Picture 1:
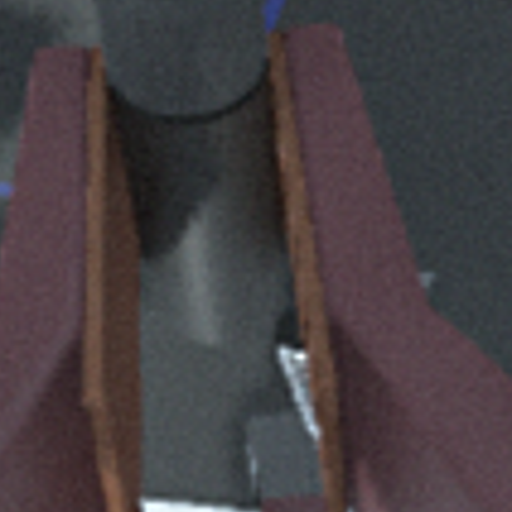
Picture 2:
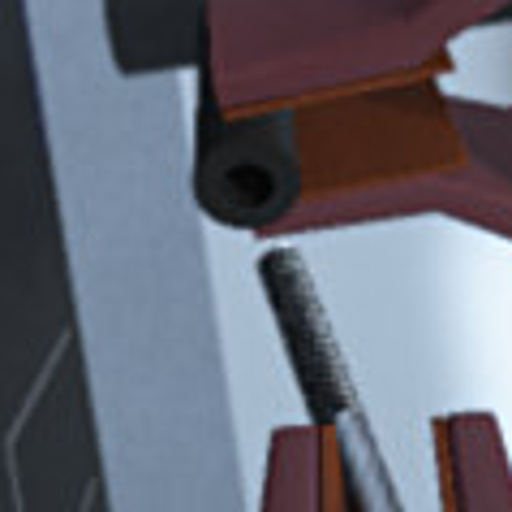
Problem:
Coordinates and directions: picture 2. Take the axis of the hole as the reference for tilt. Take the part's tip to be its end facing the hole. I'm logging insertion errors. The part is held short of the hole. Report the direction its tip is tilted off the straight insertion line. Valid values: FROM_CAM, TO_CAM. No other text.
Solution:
TO_CAM
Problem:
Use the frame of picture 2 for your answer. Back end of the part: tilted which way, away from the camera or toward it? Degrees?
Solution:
Away from the camera, 10°
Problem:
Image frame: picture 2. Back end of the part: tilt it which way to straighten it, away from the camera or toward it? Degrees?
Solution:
Toward the camera, 10°
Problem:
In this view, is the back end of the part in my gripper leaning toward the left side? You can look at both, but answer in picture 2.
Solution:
No
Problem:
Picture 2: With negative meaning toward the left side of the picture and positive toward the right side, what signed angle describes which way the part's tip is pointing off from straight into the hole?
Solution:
-14°
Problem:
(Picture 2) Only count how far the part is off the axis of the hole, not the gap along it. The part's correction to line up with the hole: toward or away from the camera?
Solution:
Toward
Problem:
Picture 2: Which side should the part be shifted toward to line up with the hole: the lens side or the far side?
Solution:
the lens side
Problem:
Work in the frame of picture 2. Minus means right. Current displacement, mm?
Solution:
-3.3 mm
